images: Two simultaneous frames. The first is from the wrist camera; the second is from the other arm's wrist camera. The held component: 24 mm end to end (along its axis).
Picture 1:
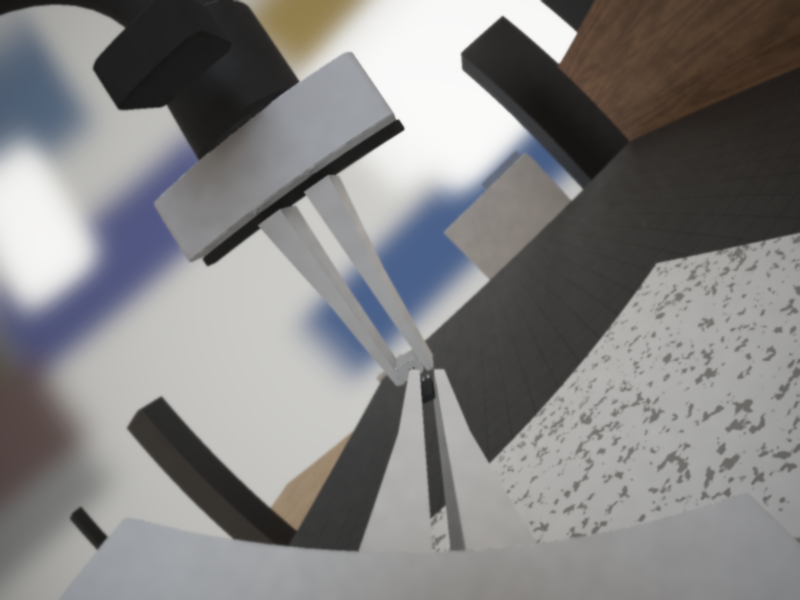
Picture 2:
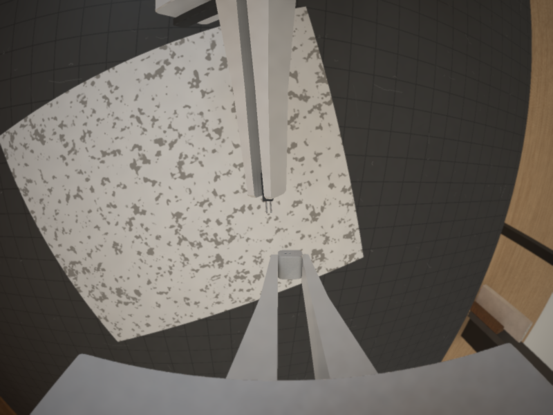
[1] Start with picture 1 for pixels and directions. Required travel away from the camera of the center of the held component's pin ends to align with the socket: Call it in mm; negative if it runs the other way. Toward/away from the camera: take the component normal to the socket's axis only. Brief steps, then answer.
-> Picture 1: tip at (425, 376), socket at (411, 369)
Picture 2: tip at (269, 212), socket at (287, 253)
Let g be the gap along the axis, d the offset away from picture 1's camera, and s the offset to the right in picture 1
s ≈ 7.5 mm
In picture 1 it looks 2.7 mm out along the axis: 0.4 g + 0.91 d - 0.04 s = 2.7
In picture 2 it looks 23.3 mm out along the axis: 0.9 g + 0.36 d + 0.23 s = 23.3
Solving: g = 27.5 mm, d = -8.8 mm
Answer: 8.8

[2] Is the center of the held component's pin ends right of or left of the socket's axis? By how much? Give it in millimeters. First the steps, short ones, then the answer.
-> Tip at (425, 376), socket at (411, 369)
Gap along the axis ≈ 27.3 mm
Pushed straight in, it lands at (426, 355)
Its miss has a component of 13.7 px right
Scale that way ≈ 1.82 px/mm
Offset = 13.7 / 1.82 = 7.5 mm
Answer: Right, 7.5 mm
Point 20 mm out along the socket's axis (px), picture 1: (409, 385)
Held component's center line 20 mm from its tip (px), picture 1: (427, 394)
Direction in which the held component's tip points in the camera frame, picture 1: [0.01, -0.19, 0.98]
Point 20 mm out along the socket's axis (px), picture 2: (287, 223)
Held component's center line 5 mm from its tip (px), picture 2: (268, 204)
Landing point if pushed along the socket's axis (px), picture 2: (269, 255)
